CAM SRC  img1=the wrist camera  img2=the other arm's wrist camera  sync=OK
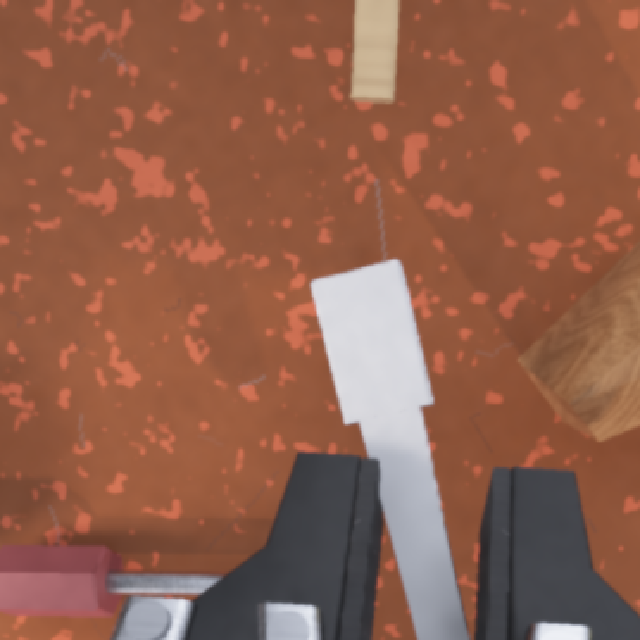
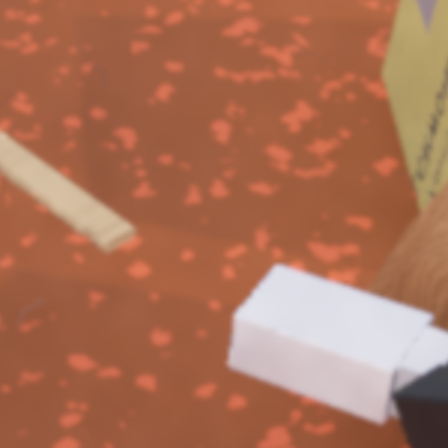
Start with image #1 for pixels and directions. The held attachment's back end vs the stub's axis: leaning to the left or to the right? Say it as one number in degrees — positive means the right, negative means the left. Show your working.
Leading end at [357, 275]
30 mm back along its center line: [412, 503]
If it were straight, that would be at [347, 506]
The difference has a component of 64.2 px to the right
At about 7.46 px/mm, that's 64.2 / 7.46 = 8.6 mm
Its back end leans asin(8.6 / 30) = 17° that way, so its leading end points to the left
Answer: +17

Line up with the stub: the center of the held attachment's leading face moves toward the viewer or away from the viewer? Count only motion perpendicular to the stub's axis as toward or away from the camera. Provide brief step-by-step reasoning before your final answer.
Image #1: leading end at [357, 275], stub at [372, 99]
Image #2: leading end at [252, 315], stub at [120, 240]
Let g be the gap along the axis, d the offset away from image #1's camera, and s the offset to the right in image #1
s ≈ -0.8 mm
In image #1 it looks 19.7 mm out along the axis: 0.96 g + 0.28 d = 19.7
In image #2 it looks -2.0 mm across the axis (down is positive): 0.75 d - 0.66 s = -2.0
Solving: g = 21.5 mm, d = -3.4 mm
Answer: Away

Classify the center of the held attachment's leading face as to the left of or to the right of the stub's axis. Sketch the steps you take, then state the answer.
Leading end at [357, 275], stub at [372, 99]
Gap along the axis ≈ 21.5 mm
Pushed straight on, it lands at [366, 90]
Its miss has a component of 6.4 px to the left
Scale that way ≈ 8.17 px/mm
Offset = 6.4 / 8.17 = 0.8 mm
Answer: Left

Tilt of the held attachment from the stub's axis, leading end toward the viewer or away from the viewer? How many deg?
Away, 7°
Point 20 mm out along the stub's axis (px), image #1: [364, 266]
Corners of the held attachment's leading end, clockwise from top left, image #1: [309, 281], [399, 258], [403, 271], [320, 292]
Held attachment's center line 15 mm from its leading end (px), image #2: [381, 360]
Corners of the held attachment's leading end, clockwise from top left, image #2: [277, 262], [270, 315], [227, 368], [233, 315]
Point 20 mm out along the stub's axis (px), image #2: [240, 328]
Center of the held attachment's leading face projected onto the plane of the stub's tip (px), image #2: [121, 220]

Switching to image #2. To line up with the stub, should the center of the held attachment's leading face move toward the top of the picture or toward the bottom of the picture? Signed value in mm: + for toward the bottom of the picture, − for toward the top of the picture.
+2.0

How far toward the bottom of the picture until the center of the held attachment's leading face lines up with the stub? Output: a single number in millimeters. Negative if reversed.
+2.0
